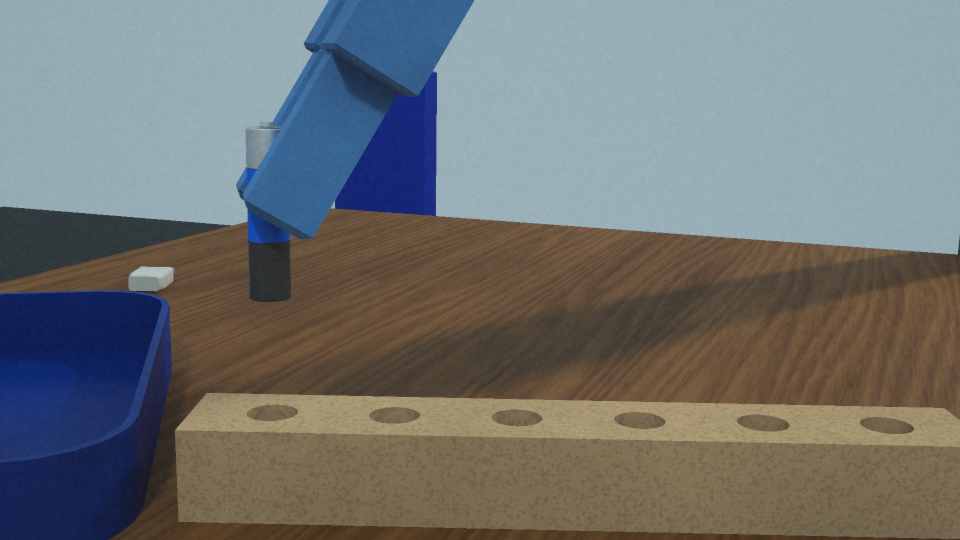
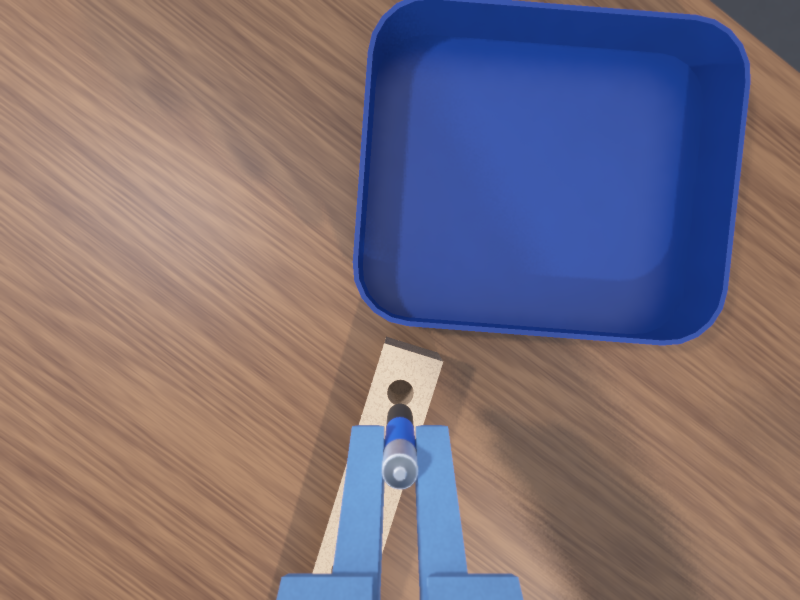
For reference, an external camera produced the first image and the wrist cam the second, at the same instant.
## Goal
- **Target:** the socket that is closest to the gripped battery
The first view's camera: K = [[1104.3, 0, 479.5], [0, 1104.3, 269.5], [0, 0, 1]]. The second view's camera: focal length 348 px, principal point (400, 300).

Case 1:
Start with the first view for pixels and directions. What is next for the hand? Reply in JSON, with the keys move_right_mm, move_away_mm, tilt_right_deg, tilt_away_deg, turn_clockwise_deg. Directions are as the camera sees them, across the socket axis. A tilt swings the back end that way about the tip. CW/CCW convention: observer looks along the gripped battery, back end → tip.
{"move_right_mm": -0.1, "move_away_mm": 0.2, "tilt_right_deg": 0, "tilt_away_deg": 0, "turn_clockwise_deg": 0}
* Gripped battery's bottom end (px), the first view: (270, 298)
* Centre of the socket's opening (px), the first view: (272, 412)
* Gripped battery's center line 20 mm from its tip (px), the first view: (268, 221)
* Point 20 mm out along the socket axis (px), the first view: (270, 339)
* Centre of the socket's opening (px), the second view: (400, 392)
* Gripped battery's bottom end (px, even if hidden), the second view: (400, 415)
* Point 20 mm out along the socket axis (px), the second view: (400, 406)
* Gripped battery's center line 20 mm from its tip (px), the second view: (400, 436)
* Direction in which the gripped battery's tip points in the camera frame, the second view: [0.00, -0.04, 1.00]
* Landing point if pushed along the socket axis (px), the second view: (400, 393)
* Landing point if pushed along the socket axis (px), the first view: (272, 412)
